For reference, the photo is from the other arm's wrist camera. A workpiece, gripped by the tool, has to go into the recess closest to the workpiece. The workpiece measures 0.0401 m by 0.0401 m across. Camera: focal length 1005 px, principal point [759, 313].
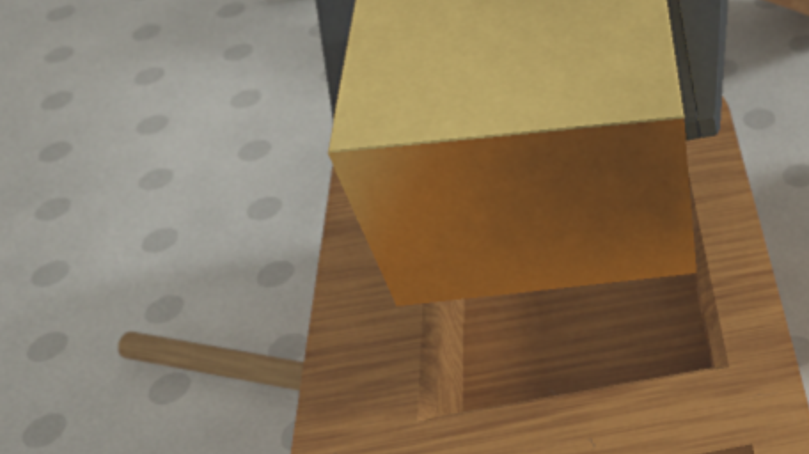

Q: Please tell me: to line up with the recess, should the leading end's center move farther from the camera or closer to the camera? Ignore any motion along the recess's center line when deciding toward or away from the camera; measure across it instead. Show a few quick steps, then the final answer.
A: Leading end at [547, 187], recess at [566, 281]
Gap along the axis ≈ 16.6 mm
Pushed straight in, it lands at [568, 264]
Its miss has a component of 15.6 px farther from the camera
Scale that way ≈ 4.49 px/mm
Offset = 15.6 / 4.49 = 3.5 mm
Answer: Closer
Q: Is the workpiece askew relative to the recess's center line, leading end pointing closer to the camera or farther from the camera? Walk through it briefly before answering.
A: If it were straight, the workpiece would be seen about 50° from end-on
It's seen about 47° from end-on
Its top leans 50 - 47 = 3° closer to the camera, so its leading end points farther from the camera
Answer: Farther
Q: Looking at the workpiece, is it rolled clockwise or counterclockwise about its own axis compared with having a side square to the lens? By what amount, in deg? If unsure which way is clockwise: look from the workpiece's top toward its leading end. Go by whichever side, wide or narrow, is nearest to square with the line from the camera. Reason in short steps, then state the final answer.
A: Across its leading end, its midline runs from [408, 201] to [682, 173]
Square to the camera, that would run from [408, 215] to [679, 160]
So it's rolled about 8° clockwise
Answer: Clockwise, 8 deg
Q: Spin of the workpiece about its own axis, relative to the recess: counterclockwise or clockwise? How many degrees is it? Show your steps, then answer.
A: Across its leading end, its midline runs from [408, 201] to [682, 173]
Matched to the recess, that would run from [408, 205] to [682, 170]
So it's rolled about 2° clockwise
Answer: Clockwise, 2 deg
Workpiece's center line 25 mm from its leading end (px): [513, 46]
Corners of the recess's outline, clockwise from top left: [438, 214], [677, 176], [713, 359], [431, 408]
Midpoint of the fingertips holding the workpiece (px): [533, 159]
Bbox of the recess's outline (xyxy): [431, 176, 713, 408]
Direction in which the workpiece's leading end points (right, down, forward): [0.01, 0.63, 0.78]
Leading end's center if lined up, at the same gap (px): [543, 204]
